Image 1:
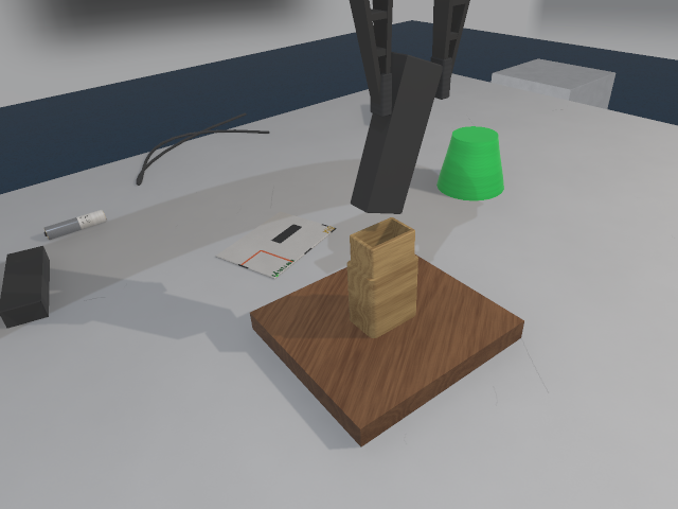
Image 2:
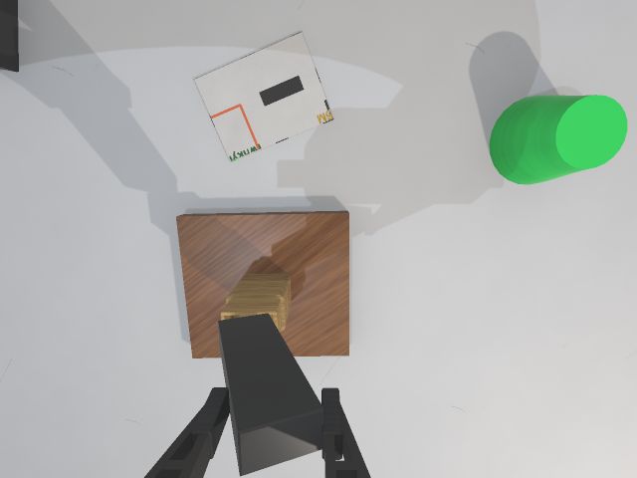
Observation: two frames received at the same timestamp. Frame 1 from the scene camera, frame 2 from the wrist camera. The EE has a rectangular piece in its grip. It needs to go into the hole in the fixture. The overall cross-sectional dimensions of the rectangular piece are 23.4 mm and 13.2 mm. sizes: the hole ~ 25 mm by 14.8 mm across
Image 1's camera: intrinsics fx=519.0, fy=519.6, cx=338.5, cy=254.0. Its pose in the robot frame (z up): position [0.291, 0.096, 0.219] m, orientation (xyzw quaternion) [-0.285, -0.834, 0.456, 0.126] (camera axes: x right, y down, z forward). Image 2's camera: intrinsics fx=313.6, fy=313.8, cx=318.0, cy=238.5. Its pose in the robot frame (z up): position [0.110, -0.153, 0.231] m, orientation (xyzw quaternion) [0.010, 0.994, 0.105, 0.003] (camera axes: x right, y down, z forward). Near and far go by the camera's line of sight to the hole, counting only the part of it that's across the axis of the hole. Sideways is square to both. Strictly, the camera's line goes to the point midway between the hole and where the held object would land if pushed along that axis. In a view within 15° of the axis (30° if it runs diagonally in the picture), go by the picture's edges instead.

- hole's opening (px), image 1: [382, 232]
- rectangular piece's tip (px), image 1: [375, 209]
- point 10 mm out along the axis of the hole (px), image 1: [382, 215]
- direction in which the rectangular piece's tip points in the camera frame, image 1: [-0.23, 0.92, 0.32]
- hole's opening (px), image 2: [249, 328]
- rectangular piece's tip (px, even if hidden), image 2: [244, 329]
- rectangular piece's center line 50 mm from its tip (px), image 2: [266, 392]
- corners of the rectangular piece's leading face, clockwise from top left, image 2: [219, 321], [266, 313], [267, 336], [220, 345]
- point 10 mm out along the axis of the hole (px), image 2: [244, 338]
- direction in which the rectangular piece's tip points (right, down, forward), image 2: [-0.36, -0.16, 0.92]
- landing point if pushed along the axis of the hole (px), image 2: [249, 318]
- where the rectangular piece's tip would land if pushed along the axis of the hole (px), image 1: [376, 228]
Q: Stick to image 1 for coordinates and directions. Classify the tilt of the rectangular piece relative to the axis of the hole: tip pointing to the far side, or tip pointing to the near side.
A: near side
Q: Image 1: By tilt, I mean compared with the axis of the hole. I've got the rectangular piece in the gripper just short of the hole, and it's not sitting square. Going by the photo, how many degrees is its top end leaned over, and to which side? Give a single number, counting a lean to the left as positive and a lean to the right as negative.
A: -15°
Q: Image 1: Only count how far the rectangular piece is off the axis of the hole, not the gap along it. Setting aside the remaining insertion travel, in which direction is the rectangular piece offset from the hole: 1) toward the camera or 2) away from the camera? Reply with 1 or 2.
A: 2
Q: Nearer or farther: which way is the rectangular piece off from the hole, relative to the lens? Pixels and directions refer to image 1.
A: Farther
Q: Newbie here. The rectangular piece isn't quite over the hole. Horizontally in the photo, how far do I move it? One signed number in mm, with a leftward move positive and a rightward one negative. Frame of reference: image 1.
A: -3 mm
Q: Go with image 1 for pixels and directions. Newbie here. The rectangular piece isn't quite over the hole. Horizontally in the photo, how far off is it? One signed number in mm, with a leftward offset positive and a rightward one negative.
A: +3 mm
